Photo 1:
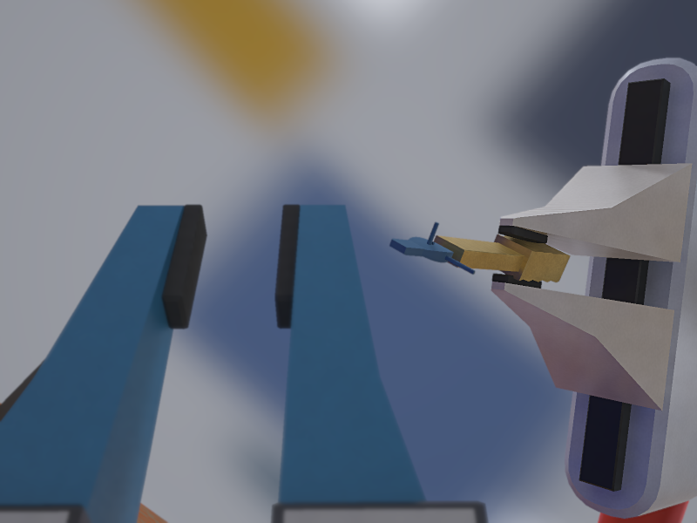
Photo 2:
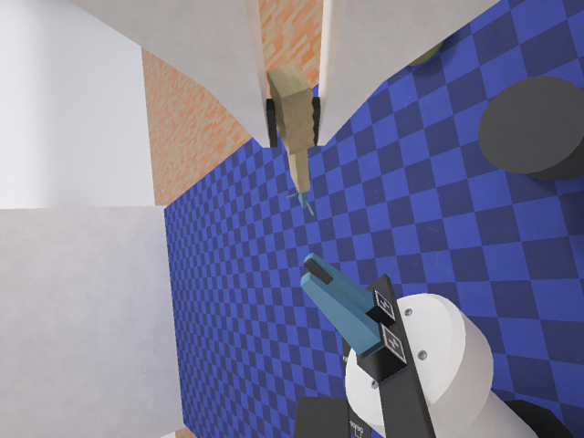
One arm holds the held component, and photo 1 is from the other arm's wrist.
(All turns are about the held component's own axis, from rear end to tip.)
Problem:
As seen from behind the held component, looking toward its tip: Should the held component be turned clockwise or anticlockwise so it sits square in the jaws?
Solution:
Clockwise
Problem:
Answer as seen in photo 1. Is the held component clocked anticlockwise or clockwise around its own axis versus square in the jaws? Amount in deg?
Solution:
Clockwise, 20°
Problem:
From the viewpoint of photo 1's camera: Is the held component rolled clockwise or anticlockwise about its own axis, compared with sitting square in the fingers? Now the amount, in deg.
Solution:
Clockwise, 20°
